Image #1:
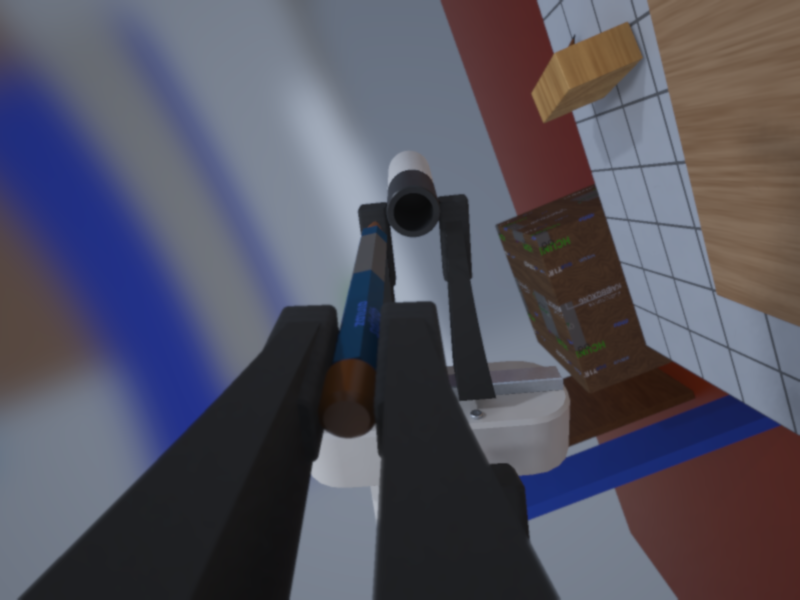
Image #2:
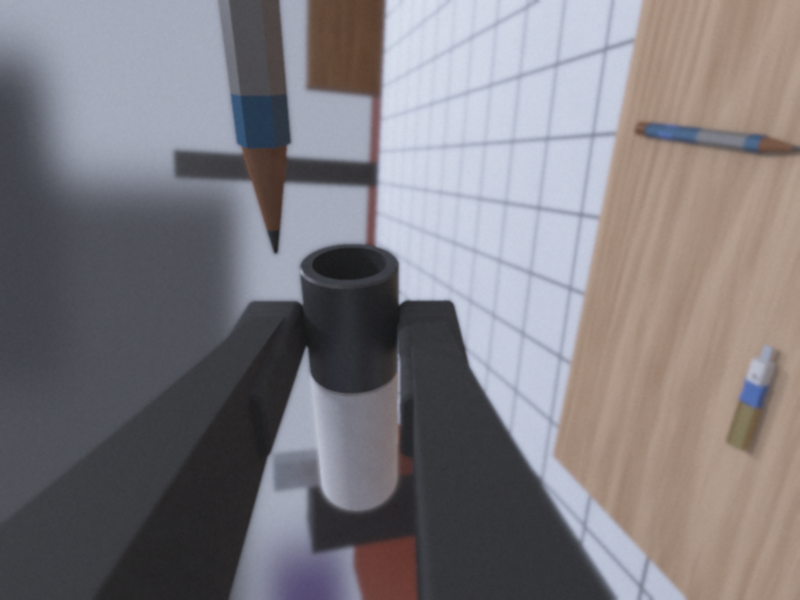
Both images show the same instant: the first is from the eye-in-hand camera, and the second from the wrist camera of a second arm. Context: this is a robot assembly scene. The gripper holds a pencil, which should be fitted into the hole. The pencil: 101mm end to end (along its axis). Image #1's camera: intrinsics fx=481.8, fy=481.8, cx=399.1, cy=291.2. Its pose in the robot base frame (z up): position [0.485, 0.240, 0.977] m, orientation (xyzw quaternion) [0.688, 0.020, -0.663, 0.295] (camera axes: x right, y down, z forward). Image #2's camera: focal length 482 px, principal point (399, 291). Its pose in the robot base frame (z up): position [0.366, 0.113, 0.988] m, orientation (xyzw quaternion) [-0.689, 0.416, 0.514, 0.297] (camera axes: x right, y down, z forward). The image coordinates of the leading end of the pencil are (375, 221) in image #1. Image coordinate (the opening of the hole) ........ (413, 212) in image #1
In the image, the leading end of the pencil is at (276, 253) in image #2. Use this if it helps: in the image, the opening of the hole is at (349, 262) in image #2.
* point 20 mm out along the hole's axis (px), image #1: (415, 233)
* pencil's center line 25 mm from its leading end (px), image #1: (372, 245)
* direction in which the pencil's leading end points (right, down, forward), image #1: [0.00, -0.41, 0.91]
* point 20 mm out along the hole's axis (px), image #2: (344, 150)
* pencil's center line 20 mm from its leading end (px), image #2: (263, 135)
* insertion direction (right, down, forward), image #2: [-0.01, 0.87, 0.49]
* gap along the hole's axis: 2.2 mm
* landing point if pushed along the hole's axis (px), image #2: (277, 264)
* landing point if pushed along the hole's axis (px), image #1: (375, 219)
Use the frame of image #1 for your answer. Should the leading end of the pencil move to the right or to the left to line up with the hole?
right
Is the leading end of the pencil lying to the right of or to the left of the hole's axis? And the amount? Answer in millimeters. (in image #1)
12.6 mm left
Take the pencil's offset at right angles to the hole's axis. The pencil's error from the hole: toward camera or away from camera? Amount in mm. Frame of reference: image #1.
Away from camera, 2.5 mm.
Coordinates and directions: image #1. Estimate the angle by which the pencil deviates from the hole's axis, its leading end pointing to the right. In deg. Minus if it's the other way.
0
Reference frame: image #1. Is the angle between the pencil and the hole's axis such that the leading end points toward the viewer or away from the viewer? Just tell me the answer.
away
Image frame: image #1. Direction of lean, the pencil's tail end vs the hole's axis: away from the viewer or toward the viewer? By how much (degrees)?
3° toward
